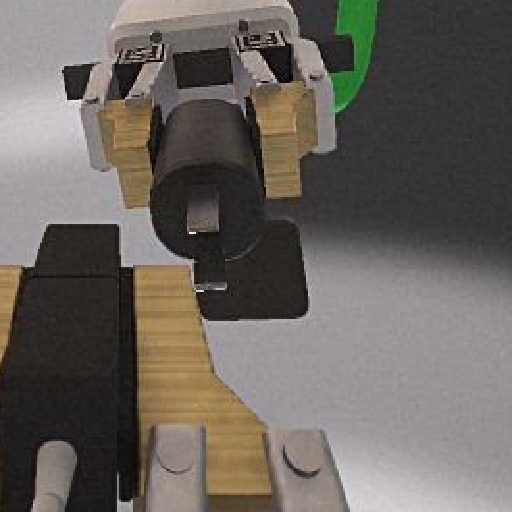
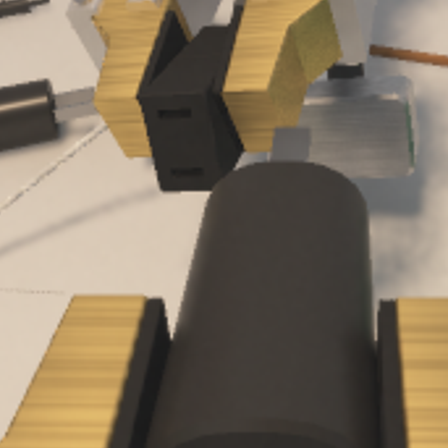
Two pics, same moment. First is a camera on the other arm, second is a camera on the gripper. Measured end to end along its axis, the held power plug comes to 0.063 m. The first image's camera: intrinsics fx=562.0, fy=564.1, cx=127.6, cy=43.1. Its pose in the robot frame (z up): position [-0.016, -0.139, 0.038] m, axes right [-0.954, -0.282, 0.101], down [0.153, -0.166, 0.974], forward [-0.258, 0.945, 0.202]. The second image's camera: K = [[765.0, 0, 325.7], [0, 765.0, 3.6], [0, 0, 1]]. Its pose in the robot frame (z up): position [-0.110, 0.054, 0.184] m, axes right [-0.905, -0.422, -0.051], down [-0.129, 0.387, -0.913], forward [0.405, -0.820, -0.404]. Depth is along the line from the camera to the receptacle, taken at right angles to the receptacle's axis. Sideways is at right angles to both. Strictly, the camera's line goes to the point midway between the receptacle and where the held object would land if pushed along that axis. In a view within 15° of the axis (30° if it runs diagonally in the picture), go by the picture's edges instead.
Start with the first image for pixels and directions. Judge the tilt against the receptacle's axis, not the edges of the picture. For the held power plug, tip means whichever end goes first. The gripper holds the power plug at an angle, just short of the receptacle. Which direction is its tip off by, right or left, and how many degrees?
Left, 8 degrees
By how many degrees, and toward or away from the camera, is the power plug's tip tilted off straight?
6 degrees, away from the camera.
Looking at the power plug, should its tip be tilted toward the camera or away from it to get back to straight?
toward
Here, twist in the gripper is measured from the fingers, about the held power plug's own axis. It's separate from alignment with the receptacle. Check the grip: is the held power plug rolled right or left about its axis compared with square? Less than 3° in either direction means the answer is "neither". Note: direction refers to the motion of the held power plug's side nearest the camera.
neither
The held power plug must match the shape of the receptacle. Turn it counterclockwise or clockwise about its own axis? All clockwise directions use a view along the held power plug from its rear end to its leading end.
counterclockwise
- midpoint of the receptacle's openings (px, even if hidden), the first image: (83, 279)
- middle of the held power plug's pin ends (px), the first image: (207, 258)
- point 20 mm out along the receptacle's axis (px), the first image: (91, 232)
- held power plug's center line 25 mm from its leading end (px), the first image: (206, 197)
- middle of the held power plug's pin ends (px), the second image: (293, 159)
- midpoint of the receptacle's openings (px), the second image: (181, 143)
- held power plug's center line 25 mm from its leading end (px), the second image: (284, 257)
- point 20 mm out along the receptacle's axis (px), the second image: (141, 200)
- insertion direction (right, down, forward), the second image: [0.16, -0.31, 0.94]
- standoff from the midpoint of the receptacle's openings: 6 mm
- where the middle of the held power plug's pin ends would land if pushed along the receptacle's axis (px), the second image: (300, 142)
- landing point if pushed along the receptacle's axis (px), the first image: (211, 275)
